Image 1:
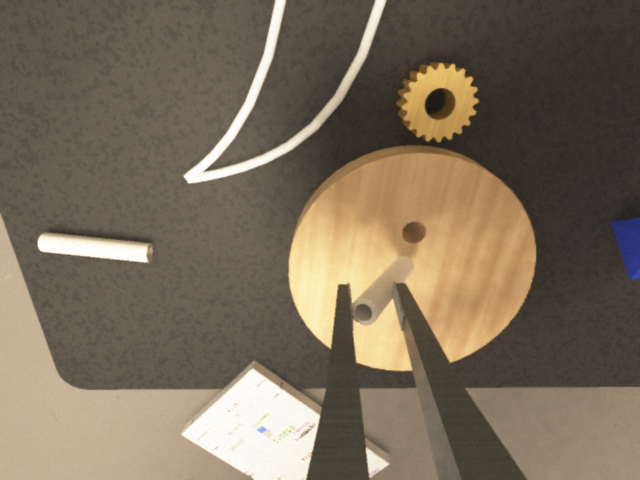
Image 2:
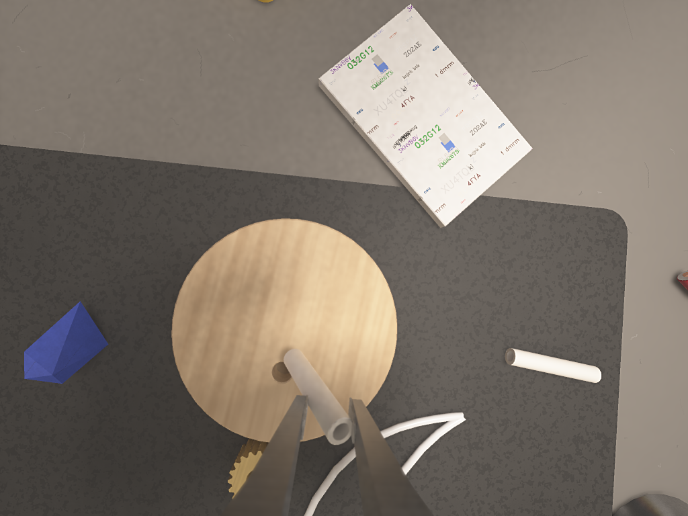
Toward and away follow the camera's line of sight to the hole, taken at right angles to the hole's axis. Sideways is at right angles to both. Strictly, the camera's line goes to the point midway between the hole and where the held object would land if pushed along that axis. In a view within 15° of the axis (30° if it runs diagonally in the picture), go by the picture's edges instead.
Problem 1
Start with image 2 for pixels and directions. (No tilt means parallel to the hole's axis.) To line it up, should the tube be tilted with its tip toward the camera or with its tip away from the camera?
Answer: Tilt it 3° with its tip away from the camera.

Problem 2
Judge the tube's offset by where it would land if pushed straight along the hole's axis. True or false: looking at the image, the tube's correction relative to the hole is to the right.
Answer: False

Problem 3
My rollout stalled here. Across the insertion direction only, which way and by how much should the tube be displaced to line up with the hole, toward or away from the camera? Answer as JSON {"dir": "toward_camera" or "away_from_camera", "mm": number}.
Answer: {"dir": "away_from_camera", "mm": 12.9}

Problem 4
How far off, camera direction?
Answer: 12.9 mm too close to the camera.

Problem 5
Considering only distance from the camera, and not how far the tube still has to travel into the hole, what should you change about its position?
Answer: Move it farther from the camera

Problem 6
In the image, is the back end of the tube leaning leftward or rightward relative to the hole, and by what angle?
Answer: Rightward, 25°

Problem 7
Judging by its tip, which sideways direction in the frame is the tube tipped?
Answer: Left

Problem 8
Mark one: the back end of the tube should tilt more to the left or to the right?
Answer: left
